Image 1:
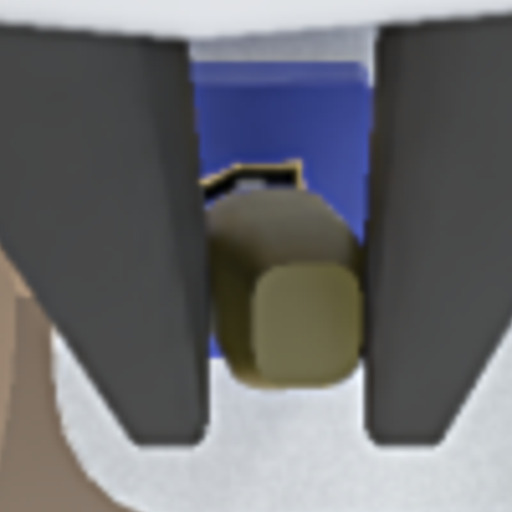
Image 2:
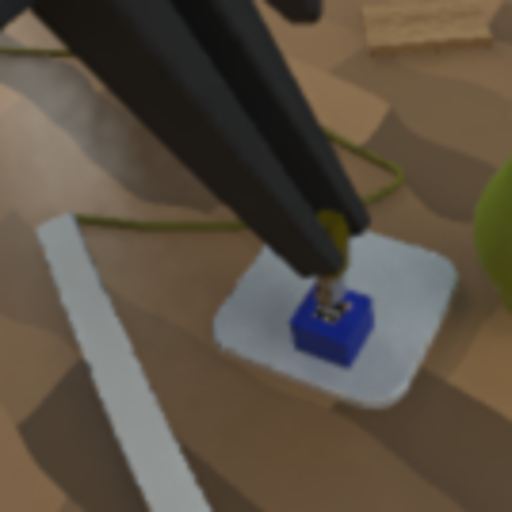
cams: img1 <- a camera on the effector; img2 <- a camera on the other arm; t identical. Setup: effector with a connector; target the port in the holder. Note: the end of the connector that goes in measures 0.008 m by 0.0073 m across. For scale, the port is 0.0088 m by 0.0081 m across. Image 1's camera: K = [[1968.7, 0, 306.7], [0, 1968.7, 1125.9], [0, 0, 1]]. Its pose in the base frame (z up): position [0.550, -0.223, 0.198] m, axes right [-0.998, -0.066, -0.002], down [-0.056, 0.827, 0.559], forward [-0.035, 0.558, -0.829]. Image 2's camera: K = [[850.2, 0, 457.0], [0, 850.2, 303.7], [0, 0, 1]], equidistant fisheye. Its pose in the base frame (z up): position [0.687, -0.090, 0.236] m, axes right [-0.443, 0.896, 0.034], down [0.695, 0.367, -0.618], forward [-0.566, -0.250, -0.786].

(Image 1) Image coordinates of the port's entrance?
(251, 225)
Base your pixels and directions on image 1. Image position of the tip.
(249, 240)
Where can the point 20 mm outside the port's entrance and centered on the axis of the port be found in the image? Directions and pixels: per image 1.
(244, 273)
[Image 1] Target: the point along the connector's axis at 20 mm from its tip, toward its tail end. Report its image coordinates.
(284, 291)
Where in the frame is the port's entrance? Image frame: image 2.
(330, 309)
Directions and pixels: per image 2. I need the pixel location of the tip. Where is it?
(329, 297)
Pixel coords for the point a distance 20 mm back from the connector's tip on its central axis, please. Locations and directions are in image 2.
(328, 248)
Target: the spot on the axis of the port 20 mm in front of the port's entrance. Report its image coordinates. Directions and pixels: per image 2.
(325, 269)
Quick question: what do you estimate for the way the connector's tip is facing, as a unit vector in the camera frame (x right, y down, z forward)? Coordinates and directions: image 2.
[-0.09, 0.72, 0.69]
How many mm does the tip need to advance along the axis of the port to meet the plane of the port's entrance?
6.6 mm
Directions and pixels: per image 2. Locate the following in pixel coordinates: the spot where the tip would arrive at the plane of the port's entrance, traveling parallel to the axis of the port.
(331, 309)
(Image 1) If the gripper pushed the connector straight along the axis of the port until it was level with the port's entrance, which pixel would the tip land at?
(251, 225)
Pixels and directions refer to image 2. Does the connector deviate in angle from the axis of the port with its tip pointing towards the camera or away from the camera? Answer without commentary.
Towards
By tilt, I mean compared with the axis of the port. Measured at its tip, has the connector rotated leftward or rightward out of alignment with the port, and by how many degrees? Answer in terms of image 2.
Leftward, 5°
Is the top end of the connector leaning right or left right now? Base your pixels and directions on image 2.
Right
